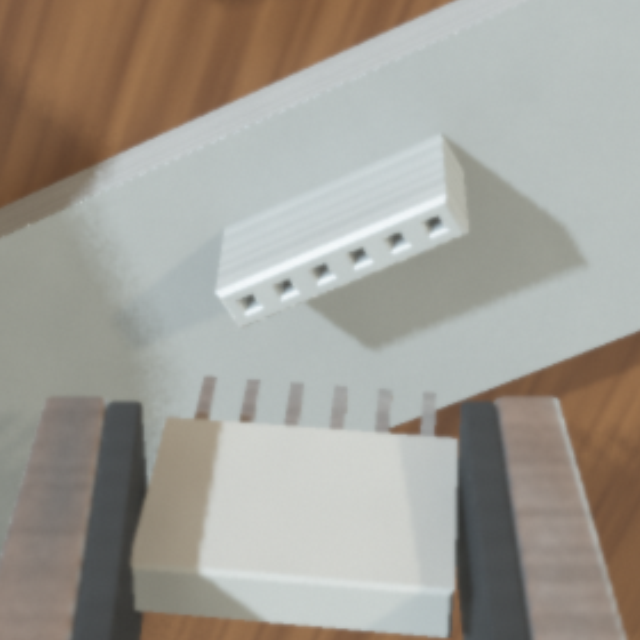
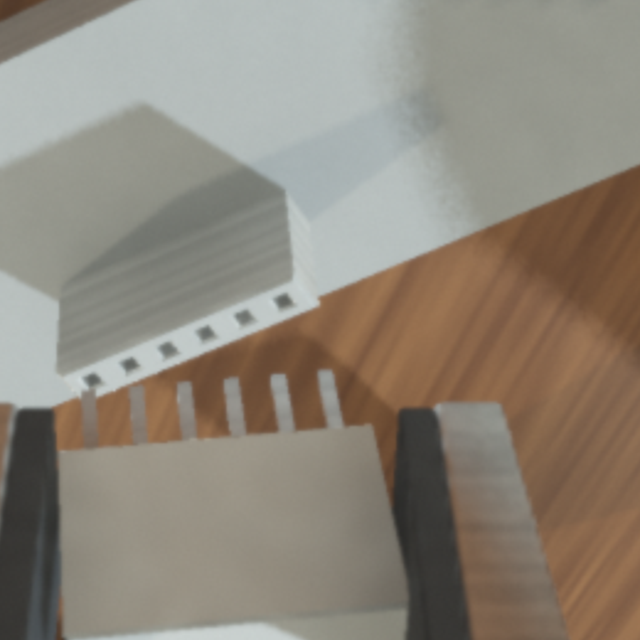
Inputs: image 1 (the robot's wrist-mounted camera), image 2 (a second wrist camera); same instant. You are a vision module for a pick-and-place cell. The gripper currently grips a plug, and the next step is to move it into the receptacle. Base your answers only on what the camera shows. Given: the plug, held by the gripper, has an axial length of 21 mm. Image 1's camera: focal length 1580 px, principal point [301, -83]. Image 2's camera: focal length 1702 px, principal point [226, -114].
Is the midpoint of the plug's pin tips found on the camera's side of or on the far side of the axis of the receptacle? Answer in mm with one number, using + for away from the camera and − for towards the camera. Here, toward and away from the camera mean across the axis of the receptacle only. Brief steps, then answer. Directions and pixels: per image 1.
Image 1: leading end at [319, 389], receptacle at [340, 265]
Image 2: leading end at [207, 385], receptacle at [185, 343]
Let g be the gap along the axis, d the offset away from image 1's camera, and s the offset to the right in image 1
s ≈ -1.3 mm
In image 1 it looks 9.7 mm out along the axis: 0.6 g + 0.8 d + 0.01 s = 9.7
In image 2 it looks 3.0 mm out along the axis: 0.74 g - 0.67 d - 0.02 s = 3.0
Solving: g = 8.9 mm, d = 5.4 mm
Final answer: +5.4

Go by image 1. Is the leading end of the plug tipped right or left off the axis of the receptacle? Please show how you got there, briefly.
Leading end at [319, 389]
20 mm back along its center line: [291, 589]
If it were straight, that would be at [310, 588]
The difference has a component of 18.8 px left
At about 14.65 px/mm, that's 18.8 / 14.65 = 1.3 mm
Its tail end leans asin(1.3 / 20) = 4° that way, so its leading end points right
Final answer: right

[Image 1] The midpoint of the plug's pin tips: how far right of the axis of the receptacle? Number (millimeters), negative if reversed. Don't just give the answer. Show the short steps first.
Leading end at [319, 389], receptacle at [340, 265]
Gap along the axis ≈ 9.0 mm
Pushed straight in, it lands at [322, 317]
Its miss has a component of 16.0 px left
Scale that way ≈ 11.88 px/mm
Offset = 16.0 / 11.88 = 1.3 mm
Final answer: -1.3

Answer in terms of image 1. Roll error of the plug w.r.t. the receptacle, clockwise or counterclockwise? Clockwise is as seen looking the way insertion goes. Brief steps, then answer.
Across its leading end, its midline runs from [204, 380] to [435, 397]
Matched to the receptacle, that would run from [219, 425] to [423, 352]
So it's rolled about 29° clockwise
Final answer: clockwise
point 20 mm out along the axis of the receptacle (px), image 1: [335, 435]
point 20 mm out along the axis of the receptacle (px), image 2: [191, 561]
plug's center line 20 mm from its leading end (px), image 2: [237, 627]
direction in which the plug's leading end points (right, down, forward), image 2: [-0.10, -0.53, 0.84]
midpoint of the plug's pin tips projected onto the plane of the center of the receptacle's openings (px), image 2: [203, 294]

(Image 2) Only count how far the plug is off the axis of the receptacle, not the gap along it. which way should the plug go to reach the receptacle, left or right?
left

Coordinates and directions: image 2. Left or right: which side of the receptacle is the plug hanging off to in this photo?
right
